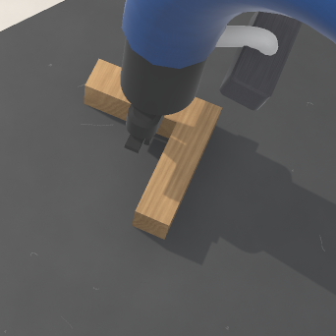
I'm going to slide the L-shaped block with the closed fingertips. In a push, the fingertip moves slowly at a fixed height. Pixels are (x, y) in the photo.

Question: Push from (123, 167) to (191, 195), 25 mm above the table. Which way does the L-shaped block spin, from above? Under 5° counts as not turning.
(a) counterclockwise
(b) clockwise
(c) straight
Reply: a
